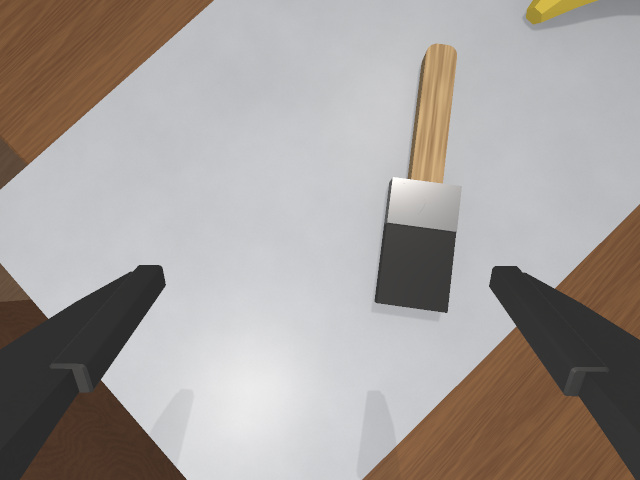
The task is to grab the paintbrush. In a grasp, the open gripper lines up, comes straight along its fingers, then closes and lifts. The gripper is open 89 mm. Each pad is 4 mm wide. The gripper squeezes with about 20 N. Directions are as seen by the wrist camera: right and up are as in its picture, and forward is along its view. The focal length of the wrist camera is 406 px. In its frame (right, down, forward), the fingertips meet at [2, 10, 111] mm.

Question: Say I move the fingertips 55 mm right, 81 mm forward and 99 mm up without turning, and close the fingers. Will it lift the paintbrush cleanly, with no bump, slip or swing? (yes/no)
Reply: no

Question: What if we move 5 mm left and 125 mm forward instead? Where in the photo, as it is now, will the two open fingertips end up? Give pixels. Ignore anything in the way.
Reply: [237, 256] and [390, 257]

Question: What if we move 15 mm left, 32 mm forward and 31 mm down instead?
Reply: [158, 355] and [410, 357]

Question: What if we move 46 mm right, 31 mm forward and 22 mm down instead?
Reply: [329, 331] and [583, 332]

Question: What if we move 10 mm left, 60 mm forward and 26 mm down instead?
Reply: [195, 323] and [405, 324]
